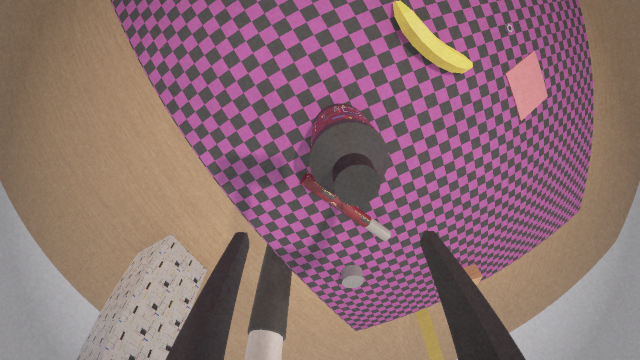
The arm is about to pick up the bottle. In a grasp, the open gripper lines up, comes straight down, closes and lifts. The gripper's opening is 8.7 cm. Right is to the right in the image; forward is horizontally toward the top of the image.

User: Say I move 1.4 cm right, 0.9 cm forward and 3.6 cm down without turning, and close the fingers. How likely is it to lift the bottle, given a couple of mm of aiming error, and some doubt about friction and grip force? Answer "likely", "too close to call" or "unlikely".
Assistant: too close to call

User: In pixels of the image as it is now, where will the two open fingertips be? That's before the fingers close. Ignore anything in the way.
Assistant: (283, 186) and (424, 186)

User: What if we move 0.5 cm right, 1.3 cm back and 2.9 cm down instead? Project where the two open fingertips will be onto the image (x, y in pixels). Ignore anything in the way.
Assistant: (270, 222) and (407, 221)

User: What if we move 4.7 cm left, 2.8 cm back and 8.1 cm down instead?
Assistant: (226, 197) and (325, 199)
